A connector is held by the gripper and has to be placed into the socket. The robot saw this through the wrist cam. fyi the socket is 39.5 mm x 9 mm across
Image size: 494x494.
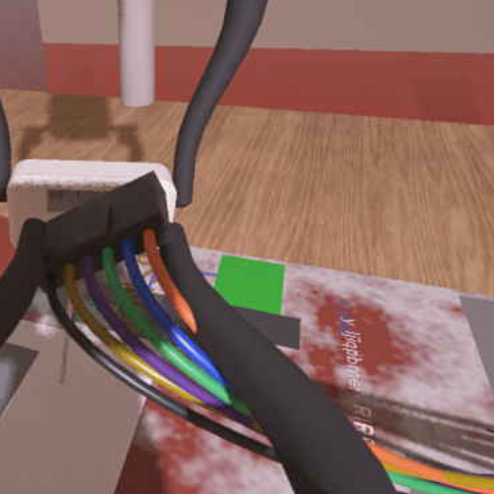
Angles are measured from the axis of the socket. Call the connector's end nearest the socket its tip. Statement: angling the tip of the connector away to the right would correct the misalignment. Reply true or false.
false
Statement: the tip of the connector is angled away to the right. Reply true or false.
true
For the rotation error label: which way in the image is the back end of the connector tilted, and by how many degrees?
Left, 4°
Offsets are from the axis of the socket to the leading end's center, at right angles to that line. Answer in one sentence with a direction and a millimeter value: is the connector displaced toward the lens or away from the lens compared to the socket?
It is displaced 4.4 mm toward the lens.
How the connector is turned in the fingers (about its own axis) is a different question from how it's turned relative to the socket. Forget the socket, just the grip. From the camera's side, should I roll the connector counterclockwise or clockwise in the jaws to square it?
clockwise
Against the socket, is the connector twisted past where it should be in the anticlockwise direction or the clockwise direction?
anticlockwise
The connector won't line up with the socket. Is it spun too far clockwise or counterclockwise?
It's spun 32° too far counterclockwise.
